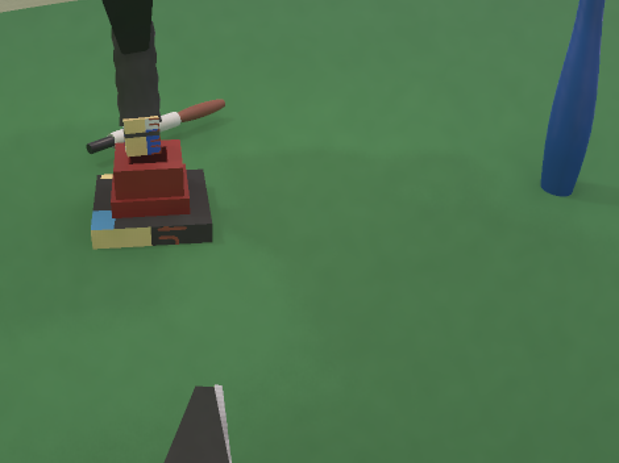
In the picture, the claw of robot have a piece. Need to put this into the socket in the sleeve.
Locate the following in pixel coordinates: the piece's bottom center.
[143, 151]
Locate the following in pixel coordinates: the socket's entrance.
[147, 154]
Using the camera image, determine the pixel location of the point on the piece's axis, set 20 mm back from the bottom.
[138, 102]
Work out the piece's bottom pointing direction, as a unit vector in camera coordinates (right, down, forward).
[0.06, 0.94, 0.34]
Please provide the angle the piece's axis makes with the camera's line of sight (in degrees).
77
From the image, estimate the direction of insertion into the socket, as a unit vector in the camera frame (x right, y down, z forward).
[0.03, 0.85, 0.52]
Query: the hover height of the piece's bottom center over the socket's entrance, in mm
1.5
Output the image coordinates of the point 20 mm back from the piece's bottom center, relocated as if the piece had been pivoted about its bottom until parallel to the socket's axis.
[140, 105]
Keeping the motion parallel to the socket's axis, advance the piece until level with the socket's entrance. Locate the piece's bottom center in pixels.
[143, 154]
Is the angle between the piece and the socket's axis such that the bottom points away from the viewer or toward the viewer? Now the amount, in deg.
12° toward
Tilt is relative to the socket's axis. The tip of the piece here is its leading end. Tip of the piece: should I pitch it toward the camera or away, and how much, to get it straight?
Away, 12°
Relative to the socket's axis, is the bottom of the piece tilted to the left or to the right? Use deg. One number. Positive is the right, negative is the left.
1
